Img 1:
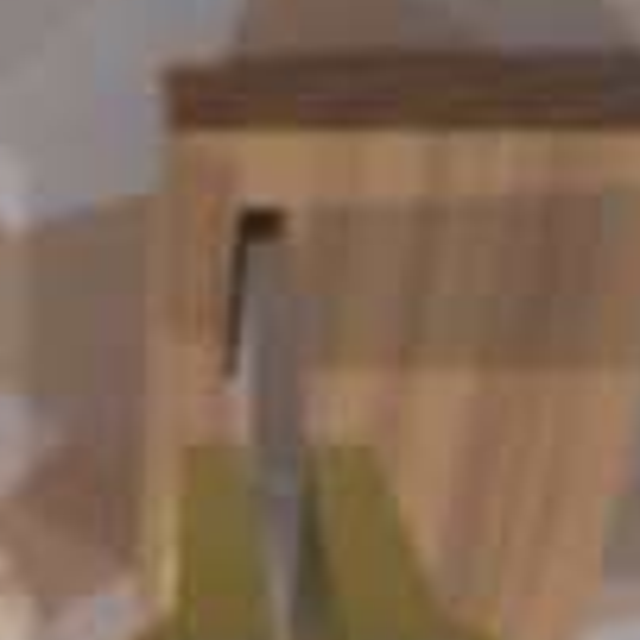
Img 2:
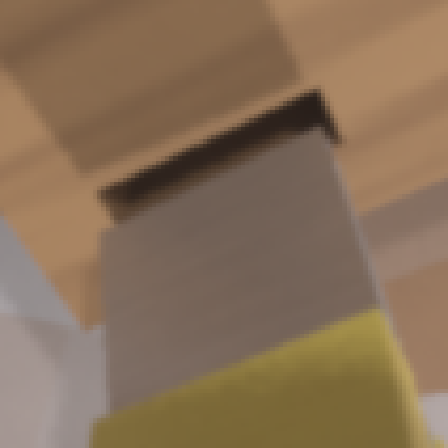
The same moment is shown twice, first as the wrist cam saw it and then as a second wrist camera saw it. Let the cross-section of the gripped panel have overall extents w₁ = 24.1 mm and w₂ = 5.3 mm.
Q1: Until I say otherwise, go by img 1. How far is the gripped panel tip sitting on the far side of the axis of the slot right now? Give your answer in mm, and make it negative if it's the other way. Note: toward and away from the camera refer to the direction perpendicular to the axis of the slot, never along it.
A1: 0
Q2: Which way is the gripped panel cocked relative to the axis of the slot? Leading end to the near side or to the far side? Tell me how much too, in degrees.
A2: 1° to the near side
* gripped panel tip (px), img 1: (263, 323)
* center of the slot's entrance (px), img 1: (257, 295)
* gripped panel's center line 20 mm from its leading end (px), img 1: (265, 425)
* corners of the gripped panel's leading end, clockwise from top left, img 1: (249, 239), (295, 241), (276, 401), (233, 399)
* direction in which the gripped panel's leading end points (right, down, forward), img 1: [0.11, -0.61, 0.79]
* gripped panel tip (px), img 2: (218, 200)
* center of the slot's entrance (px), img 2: (216, 168)
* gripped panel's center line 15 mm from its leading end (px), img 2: (235, 295)
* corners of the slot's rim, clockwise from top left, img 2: (95, 193), (318, 87), (342, 142), (125, 240)
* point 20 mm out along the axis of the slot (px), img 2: (223, 275)
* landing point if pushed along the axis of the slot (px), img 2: (216, 168)
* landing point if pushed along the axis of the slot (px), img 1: (257, 294)
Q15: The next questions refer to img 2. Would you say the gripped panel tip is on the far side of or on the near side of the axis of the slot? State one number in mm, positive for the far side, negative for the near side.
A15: 0
